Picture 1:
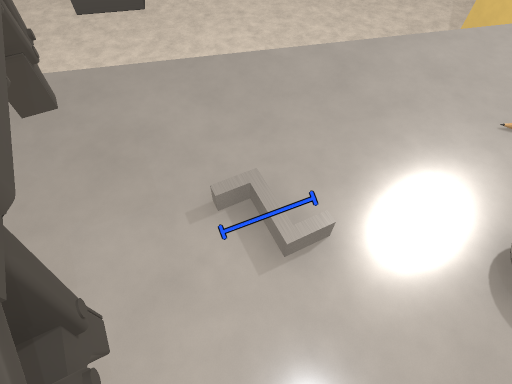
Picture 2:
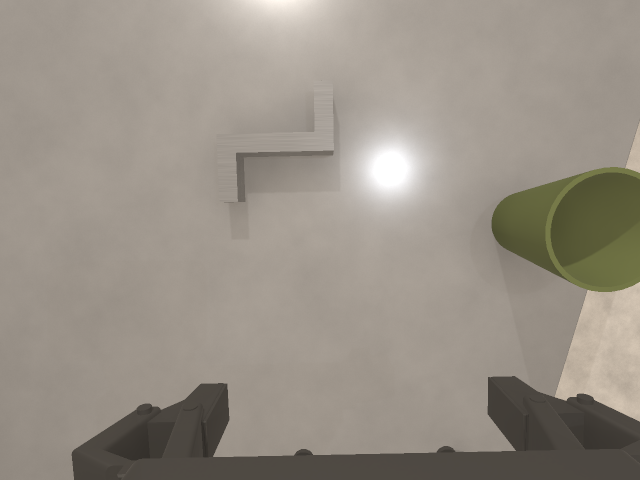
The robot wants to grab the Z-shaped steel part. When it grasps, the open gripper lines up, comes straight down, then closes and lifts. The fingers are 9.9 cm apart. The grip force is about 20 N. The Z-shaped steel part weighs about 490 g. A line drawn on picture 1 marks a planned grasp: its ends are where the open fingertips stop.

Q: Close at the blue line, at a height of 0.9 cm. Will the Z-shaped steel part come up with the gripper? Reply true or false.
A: true
